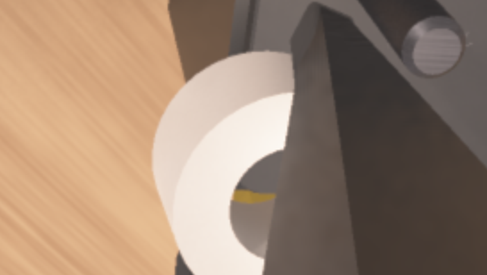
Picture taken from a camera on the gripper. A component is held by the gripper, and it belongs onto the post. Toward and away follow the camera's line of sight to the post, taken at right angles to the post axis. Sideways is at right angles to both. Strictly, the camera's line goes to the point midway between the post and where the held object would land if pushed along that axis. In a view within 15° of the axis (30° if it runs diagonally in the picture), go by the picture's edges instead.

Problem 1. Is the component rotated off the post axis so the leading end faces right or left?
Left
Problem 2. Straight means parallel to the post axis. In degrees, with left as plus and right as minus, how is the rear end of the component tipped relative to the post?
-8°
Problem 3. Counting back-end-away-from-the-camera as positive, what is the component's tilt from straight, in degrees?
-6 degrees
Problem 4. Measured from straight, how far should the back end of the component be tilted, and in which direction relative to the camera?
6°, away from the camera
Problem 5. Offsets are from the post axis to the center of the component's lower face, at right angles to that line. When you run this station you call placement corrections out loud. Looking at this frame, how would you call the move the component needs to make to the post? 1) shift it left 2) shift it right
2
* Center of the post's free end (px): [437, 51]
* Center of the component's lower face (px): [256, 152]
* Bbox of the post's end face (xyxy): [413, 28, 460, 74]
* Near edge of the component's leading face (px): [201, 70]
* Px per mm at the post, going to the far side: 5.0
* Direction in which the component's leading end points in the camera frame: [-0.27, -0.37, 0.89]
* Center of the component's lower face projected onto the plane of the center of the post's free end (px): [244, 118]
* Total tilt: 9°
